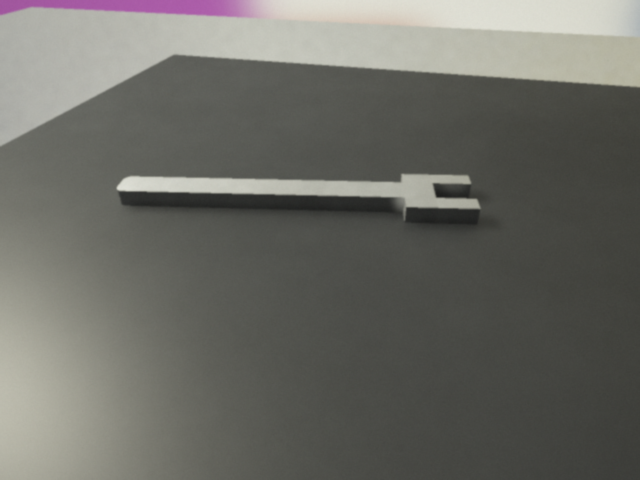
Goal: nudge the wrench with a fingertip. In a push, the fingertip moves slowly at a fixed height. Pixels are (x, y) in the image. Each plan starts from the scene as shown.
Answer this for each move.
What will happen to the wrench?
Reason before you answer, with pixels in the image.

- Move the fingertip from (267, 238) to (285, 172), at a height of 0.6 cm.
Center of mass: (309, 195)
Looking along the push, its line passes 1.9 cm left of the center of mass.
Pushing on the left turns it clockwise.
Answer: It slides, and turns clockwise by about 25° (seen from above).

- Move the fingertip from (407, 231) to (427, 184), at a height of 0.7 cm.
Center of mass: (309, 195)
Looking along the push, its line passes 6.8 cm right of the center of mass.
Pushing on the right turns it counterclockwise.
Answer: It slides, and turns counterclockwise by about 20° (seen from above).

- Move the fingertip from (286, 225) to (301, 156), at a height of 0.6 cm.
Center of mass: (309, 195)
Looking along the push, its line passes 1.0 cm left of the center of mass.
Pushing on the left turns it clockwise.
Answer: It slides, and turns clockwise by about 30° (seen from above).

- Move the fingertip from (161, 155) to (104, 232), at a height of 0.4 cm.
Center of mass: (309, 195)
Looking along the push, its line passes 11.6 cm right of the center of mass.
Pushing on the right turns it counterclockwise.
Answer: It slides, and turns counterclockwise by about 20° (seen from above).

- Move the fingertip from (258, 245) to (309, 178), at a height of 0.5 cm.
Center of mass: (309, 195)
Looking along the push, its line passes 0.8 cm left of the center of mass.
Pushing on the left turns it clockwise.
Answer: It slides, and turns clockwise by about 15° (seen from above).

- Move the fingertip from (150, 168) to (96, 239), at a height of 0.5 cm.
Center of mass: (309, 195)
Looking along the push, its line passes 11.7 cm right of the center of mass.
Pushing on the right turns it counterclockwise.
Answer: It slides, and turns counterclockwise by about 25° (seen from above).

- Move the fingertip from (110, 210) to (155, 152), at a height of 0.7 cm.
Center of mass: (309, 195)
Looking along the push, its line passes 12.0 cm left of the center of mass.
Pushing on the left turns it clockwise.
Answer: It slides, and turns clockwise by about 25° (seen from above).

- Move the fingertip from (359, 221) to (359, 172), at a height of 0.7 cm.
Center of mass: (309, 195)
Looking along the push, its line passes 3.2 cm right of the center of mass.
Pushing on the right turns it counterclockwise.
Answer: It slides, and turns counterclockwise by about 20° (seen from above).
